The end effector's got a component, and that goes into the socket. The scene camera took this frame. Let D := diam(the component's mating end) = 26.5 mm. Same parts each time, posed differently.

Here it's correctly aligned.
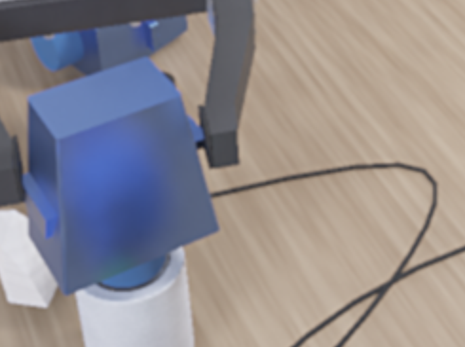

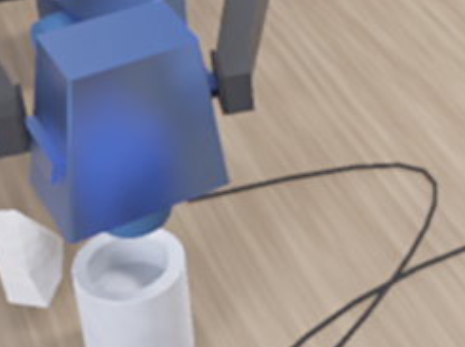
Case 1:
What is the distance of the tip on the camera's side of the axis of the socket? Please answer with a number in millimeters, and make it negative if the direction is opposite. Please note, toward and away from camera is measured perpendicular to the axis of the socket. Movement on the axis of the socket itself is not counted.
4.0

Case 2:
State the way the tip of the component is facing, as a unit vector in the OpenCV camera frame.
[-0.04, 0.83, 0.56]

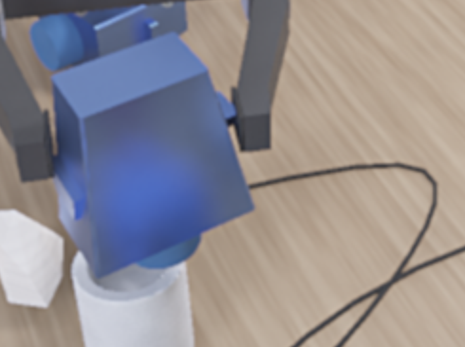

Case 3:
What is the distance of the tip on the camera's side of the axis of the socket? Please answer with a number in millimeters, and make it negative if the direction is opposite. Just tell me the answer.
7.4

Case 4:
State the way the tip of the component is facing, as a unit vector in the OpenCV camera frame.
[0.06, 0.84, 0.54]

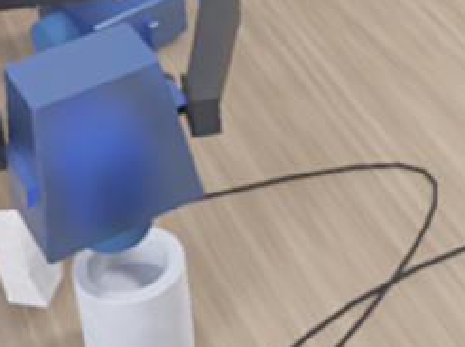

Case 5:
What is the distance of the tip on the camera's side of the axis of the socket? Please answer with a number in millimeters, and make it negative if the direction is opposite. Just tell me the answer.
-4.8

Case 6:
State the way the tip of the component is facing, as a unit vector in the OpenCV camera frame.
[0.03, 0.82, 0.57]

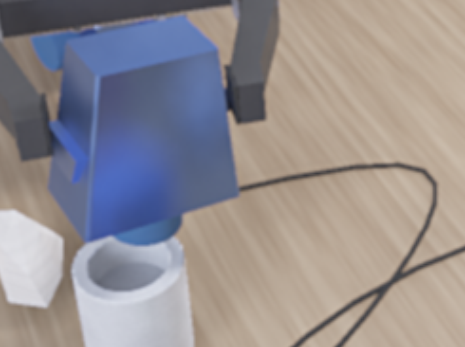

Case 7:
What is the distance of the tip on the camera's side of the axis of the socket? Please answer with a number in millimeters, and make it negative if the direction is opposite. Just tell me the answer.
-5.4

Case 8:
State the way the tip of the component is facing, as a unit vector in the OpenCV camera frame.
[-0.07, 0.89, 0.45]

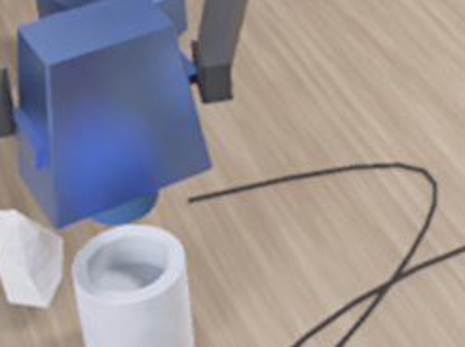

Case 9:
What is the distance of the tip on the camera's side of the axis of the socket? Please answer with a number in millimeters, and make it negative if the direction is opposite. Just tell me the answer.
-7.1

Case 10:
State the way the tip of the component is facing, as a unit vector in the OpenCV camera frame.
[0.00, 0.85, 0.53]

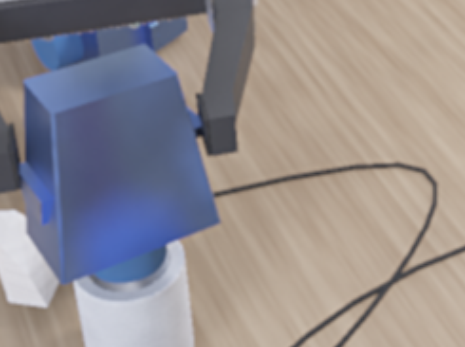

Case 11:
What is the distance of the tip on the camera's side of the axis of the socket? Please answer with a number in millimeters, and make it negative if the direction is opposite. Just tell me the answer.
6.4

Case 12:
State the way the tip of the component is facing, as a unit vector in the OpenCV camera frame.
[0.04, 0.90, 0.44]

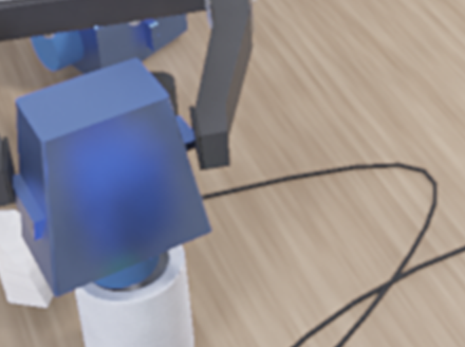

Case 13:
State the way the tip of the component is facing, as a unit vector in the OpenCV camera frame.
[0.02, 0.84, 0.54]
